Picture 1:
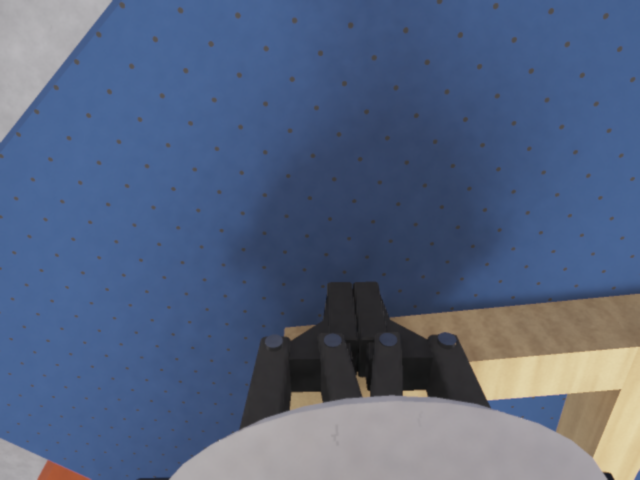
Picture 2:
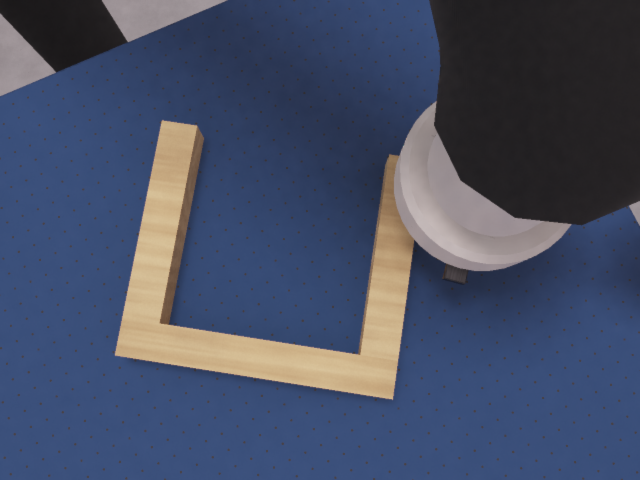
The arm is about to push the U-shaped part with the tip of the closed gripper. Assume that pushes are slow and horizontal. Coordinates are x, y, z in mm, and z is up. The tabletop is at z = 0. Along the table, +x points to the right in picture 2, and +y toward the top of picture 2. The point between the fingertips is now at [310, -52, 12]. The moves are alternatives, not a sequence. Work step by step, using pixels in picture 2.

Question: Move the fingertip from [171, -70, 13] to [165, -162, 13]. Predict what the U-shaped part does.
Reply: Center of mass: [270, 286]
Path: [210, 244] to [195, 408]
Looking along the push, its line passes 36 mm right of the center of mass.
Pushing on the right turns it counterclockwise.
Answer: It slides, and turns counterclockwise by about 20° (seen from above).

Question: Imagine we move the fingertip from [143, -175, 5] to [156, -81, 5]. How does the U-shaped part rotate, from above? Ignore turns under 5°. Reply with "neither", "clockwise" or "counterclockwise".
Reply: Center of mass: [270, 286]
Path: [158, 432] to [186, 264]
Looking along the push, its line passes 51 mm left of the center of mass.
Pushing on the left turns it clockwise.
Answer: clockwise

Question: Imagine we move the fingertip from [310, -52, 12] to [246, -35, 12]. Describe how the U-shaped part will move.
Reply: Center of mass: [270, 286]
Path: [452, 213] to [341, 184]
Looking along the push, its line passes 68 mm right of the center of mass.
Pushing on the right turns it counterclockwise.
Answer: It slides, and turns counterclockwise by about 20° (seen from above).

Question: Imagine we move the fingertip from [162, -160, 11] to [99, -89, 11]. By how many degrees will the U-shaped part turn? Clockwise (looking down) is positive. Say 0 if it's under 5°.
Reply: Center of mass: [270, 286]
Path: [191, 405] to [83, 277]
Looking along the push, its line passes 76 mm left of the center of mass.
Pushing on the left turns it clockwise.
Answer: 20

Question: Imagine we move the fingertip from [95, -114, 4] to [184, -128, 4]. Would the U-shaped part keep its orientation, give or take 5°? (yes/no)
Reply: Center of mass: [270, 286]
Path: [79, 321] to [233, 346]
Looking along the push, its line passes 36 mm right of the center of mass.
Pushing on the right turns it counterclockwise.
Answer: no

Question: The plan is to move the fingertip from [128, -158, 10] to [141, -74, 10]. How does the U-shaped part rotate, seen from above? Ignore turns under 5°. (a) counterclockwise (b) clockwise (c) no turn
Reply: Center of mass: [270, 286]
Path: [130, 400] to [159, 250]
Looking along the push, its line passes 66 mm left of the center of mass.
Pushing on the left turns it clockwise.
Answer: b
